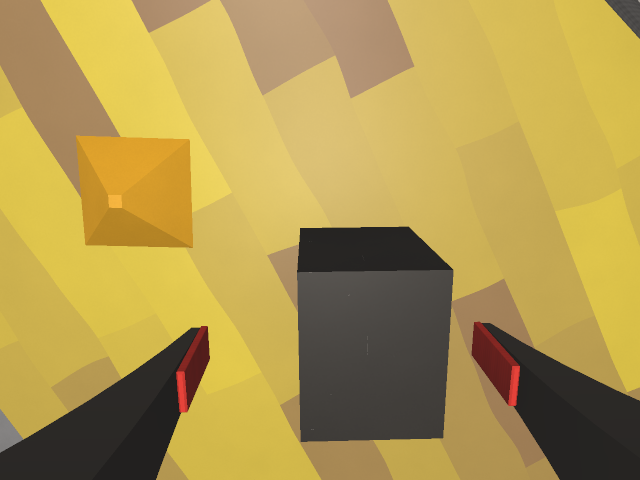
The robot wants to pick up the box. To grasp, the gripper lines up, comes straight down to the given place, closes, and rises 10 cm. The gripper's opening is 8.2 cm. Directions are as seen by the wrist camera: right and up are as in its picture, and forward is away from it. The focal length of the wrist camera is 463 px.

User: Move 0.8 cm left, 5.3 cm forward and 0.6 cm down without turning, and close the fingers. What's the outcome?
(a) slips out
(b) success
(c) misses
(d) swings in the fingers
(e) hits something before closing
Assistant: e

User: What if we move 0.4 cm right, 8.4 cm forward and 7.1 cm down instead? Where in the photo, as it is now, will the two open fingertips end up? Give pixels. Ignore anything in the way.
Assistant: [257, 449] and [423, 445]

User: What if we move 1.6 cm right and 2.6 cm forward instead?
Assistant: [269, 326] and [492, 323]
